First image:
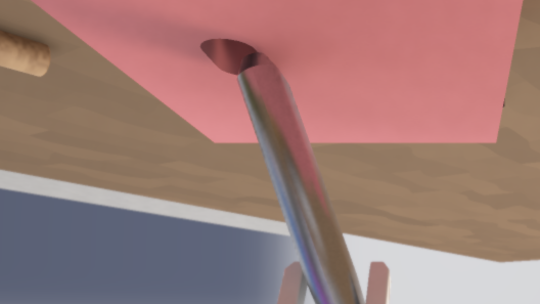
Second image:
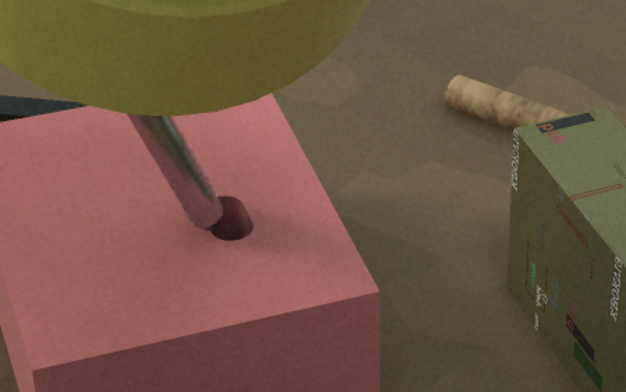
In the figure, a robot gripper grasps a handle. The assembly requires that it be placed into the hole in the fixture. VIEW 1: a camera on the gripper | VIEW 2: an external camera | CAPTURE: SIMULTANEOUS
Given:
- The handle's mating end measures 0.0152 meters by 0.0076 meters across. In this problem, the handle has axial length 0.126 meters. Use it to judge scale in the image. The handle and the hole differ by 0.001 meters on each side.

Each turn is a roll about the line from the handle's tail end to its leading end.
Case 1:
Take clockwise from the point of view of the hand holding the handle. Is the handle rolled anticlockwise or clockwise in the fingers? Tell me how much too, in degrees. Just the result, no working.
0°

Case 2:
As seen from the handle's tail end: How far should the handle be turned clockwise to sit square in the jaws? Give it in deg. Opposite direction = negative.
0

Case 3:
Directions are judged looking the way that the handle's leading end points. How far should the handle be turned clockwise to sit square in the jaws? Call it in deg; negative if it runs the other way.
0
